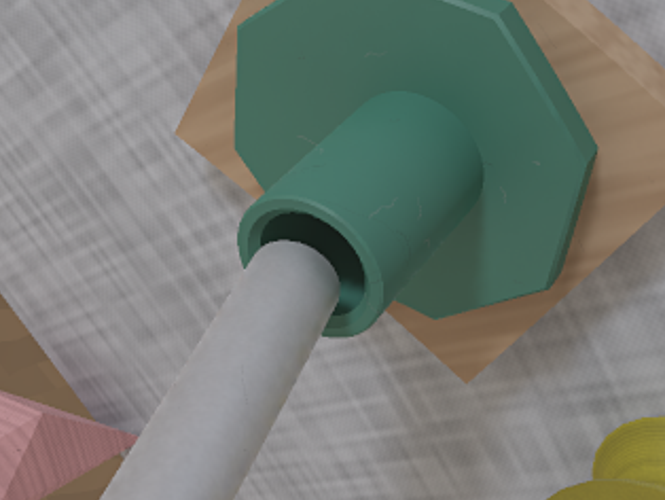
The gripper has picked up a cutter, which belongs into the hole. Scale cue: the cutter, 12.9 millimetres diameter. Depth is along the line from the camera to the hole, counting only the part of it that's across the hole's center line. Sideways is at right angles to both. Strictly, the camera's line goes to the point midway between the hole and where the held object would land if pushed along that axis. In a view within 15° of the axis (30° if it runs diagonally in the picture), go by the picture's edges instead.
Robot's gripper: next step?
Swing the cutter's tail end 9° left and 8° away from the camera, pivoting on its leading end. Then guide it straight in.
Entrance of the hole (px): [307, 270]
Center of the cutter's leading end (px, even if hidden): [297, 275]
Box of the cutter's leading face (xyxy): [262, 243, 333, 305]
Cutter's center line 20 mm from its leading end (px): [246, 364]
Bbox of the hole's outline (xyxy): [255, 217, 360, 320]
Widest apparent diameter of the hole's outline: 123 px
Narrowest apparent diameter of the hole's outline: 82 px
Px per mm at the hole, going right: 7.4
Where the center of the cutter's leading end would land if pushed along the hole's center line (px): [302, 270]
